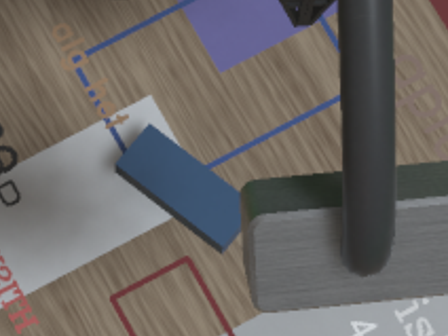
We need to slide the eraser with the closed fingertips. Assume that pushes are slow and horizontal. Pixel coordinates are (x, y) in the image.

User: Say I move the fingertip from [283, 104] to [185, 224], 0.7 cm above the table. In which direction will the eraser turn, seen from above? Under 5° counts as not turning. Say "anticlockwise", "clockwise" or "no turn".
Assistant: clockwise
